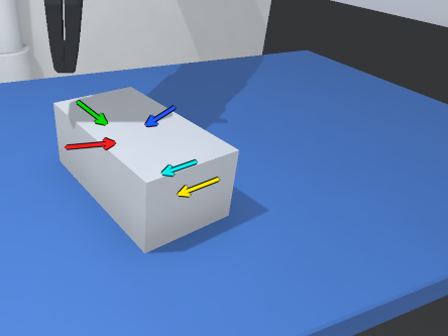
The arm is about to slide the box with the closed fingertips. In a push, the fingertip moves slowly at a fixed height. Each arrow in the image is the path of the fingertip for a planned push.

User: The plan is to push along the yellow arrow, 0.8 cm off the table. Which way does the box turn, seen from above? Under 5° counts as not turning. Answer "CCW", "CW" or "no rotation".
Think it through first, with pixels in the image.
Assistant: The push goes from (217, 179) to (179, 193).
In the image, it goes mostly left.
The center of mass is at (136, 156). Projected to the push's height, it's at (136, 179).
The push's line passes below the center of mass.
Pushing left, below the center of mass, turns it clockwise.
Answer: CW
